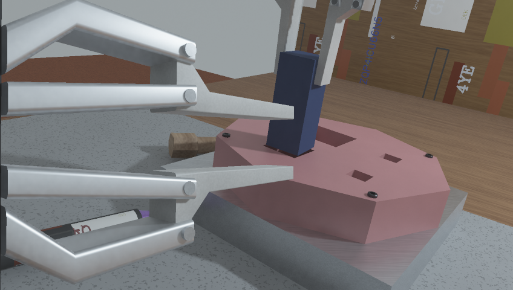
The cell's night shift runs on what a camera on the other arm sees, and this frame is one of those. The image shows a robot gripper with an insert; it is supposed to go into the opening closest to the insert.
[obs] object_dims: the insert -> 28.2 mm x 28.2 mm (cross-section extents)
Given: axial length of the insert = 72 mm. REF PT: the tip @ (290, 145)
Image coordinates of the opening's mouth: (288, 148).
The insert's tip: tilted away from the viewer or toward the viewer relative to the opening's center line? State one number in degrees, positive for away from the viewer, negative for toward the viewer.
1

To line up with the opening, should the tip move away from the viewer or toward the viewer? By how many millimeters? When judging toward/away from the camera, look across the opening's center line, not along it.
Hard to tell from this view: somewhere between 10.0 mm toward and 1.0 mm away. A closer look or another angle would help.

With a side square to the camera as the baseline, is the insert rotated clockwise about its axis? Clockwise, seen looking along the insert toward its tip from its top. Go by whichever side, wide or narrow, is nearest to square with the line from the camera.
Yes
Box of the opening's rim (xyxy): [262, 139, 314, 158]
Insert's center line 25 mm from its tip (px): (295, 116)
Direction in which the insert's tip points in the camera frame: [-0.13, 0.93, 0.35]
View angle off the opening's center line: 71 deg
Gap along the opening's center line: 1.7 mm
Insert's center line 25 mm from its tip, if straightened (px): (295, 115)
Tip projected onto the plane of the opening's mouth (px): (289, 147)
